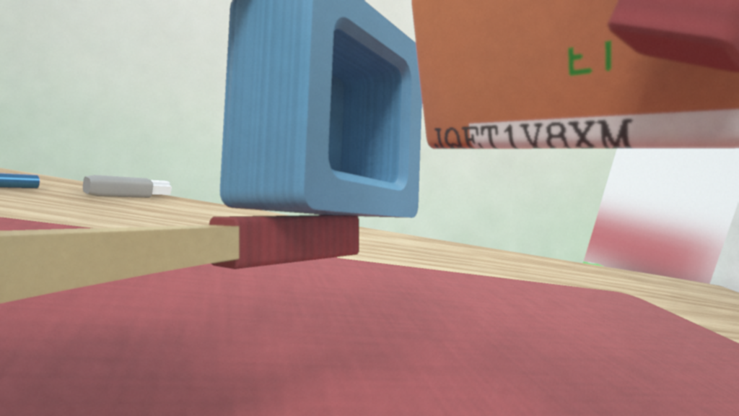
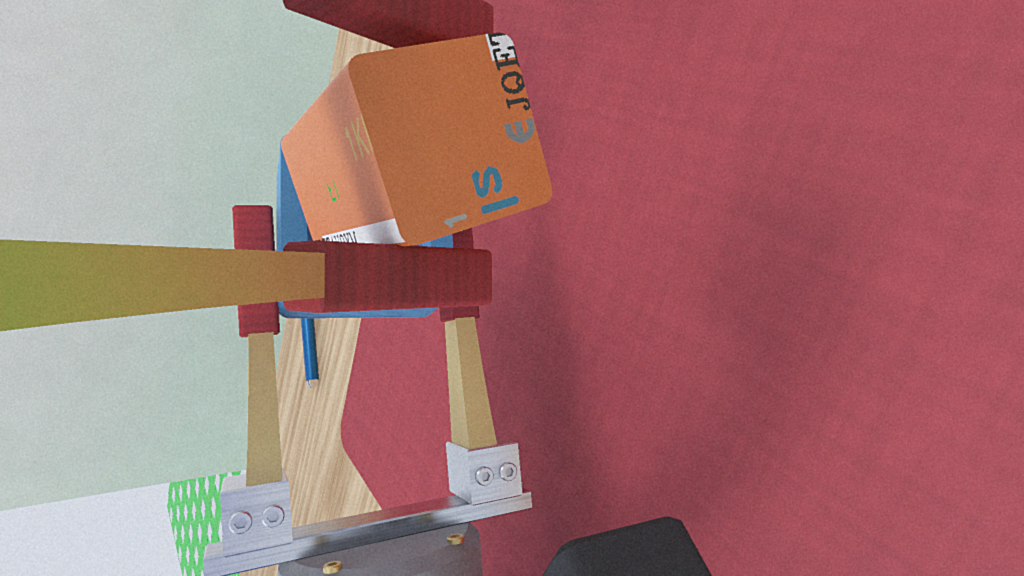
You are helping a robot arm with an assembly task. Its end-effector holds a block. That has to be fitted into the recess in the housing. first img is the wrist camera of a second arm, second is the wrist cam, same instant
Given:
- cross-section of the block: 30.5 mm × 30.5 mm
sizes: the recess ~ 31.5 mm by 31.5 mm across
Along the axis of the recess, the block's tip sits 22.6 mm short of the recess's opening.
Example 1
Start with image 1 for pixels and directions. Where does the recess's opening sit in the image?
x=375, y=112
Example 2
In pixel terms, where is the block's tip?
x=466, y=68
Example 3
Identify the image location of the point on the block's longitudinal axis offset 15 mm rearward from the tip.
x=531, y=57
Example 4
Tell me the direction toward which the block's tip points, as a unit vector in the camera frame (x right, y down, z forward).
[-0.65, -0.10, 0.75]
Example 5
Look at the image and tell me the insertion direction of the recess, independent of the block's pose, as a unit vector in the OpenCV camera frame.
[-0.84, -0.01, 0.54]
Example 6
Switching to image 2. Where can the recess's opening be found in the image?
x=370, y=217
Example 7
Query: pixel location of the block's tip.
x=357, y=183
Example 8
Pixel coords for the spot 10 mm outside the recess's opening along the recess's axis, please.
x=377, y=204
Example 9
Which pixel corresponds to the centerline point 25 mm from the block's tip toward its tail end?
x=388, y=168
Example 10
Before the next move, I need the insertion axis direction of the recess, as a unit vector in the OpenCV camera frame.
[-0.39, 0.25, 0.89]
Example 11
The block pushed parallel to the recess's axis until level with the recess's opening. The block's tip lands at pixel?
x=344, y=215
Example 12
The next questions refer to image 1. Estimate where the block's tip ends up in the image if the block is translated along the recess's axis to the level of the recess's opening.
x=377, y=83
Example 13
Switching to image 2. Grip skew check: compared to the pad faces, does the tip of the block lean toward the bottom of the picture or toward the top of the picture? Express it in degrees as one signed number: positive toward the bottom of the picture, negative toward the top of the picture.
0.0
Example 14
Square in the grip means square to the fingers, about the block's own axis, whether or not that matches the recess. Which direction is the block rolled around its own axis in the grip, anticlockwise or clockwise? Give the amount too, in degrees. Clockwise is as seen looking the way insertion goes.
18.6° anticlockwise
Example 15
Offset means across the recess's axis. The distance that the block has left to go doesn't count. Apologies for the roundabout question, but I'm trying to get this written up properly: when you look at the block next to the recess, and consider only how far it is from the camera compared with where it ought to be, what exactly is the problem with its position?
It's too close to the camera
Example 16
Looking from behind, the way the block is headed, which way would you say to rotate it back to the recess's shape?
Clockwise.
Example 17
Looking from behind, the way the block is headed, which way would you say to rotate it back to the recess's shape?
Clockwise.
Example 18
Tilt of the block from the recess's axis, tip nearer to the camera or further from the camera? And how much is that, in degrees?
11.8° further
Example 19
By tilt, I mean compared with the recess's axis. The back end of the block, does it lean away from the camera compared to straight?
No
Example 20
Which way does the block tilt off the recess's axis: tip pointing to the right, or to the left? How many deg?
11.9° left
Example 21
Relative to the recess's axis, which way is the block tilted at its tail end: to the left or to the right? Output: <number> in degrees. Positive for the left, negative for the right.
-11.9
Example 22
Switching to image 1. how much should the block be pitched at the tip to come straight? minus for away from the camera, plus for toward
+16.7°
